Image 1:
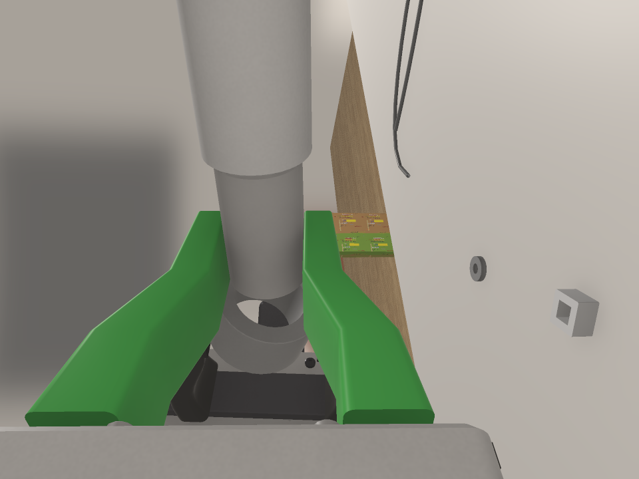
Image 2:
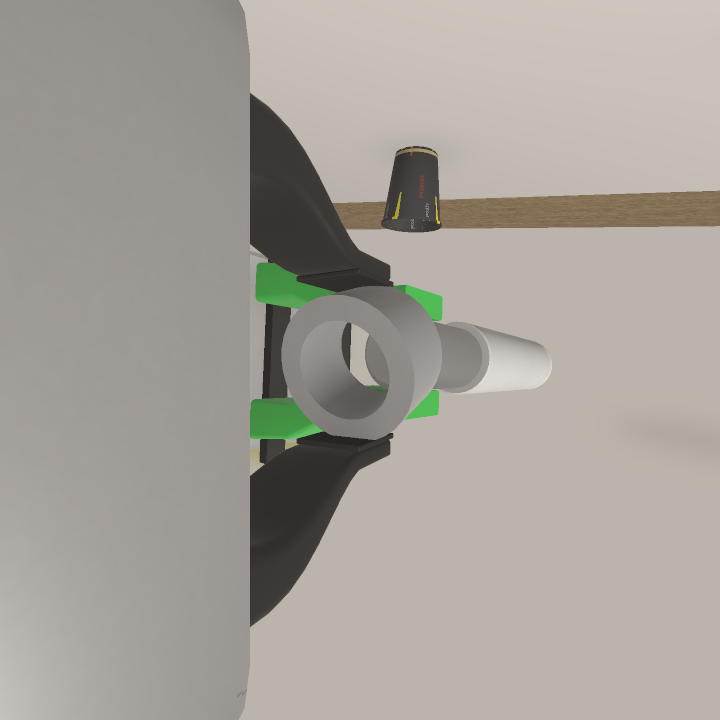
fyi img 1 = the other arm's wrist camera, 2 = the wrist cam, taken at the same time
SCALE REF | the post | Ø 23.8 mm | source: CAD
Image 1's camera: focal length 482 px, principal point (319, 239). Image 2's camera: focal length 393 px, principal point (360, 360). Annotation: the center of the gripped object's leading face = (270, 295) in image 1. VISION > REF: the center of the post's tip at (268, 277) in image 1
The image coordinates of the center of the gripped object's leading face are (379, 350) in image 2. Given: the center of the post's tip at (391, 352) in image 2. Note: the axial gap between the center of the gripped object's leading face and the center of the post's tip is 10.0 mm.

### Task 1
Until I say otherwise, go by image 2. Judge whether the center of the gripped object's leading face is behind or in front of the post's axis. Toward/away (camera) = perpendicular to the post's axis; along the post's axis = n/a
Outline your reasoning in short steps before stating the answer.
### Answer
Image 2: leading end at (379, 350), post at (391, 352)
Image 1: leading end at (270, 295), post at (268, 277)
Let g be the gap along the axis, d the offset away from image 2's camera, and s the offset downward in image 2
s ≈ -0.2 mm
In image 2 it looks 3.7 mm out along the axis: 0.55 g + 0.83 d = 3.7
In image 1 it looks 6.0 mm out along the axis: 0.75 g + 0.66 d - 0.04 s = 6.0
Solving: g = 9.8 mm, d = -2.0 mm
Answer: in front
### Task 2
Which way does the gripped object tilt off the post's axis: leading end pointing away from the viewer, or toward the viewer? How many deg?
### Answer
10° away
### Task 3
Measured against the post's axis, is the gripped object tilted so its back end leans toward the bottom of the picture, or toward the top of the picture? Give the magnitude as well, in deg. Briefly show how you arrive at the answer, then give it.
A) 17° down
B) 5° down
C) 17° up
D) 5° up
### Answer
Leading end at (379, 350)
20 mm back along its center line: (342, 371)
If it were straight, that would be at (331, 345)
The difference has a component of 24.5 px toward the bottom of the picture
At about 4.16 px/mm, that's 24.5 / 4.16 = 5.9 mm
Its back end leans asin(5.9 / 20) = 17° that way, so its leading end points toward the top of the picture
Answer: A
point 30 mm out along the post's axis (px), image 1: (273, 340)
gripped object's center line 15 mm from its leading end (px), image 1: (260, 320)
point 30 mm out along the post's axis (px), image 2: (324, 345)
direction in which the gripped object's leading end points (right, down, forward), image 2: [0.48, -0.27, 0.84]
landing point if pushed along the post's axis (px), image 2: (398, 352)
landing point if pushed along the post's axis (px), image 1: (268, 273)
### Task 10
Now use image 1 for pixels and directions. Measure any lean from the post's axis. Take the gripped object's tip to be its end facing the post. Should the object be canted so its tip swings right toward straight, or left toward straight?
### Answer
Left
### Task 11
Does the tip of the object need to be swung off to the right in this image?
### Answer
No.
